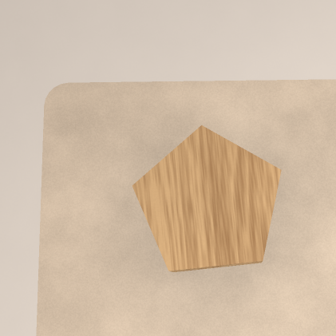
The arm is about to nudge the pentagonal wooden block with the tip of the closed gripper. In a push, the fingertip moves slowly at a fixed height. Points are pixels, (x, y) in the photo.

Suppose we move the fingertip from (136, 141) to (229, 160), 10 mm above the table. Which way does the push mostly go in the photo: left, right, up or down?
right

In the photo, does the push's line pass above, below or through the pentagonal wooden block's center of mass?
Above it

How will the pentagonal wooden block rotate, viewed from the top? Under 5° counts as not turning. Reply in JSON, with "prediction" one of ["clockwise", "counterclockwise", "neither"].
{"prediction": "clockwise"}
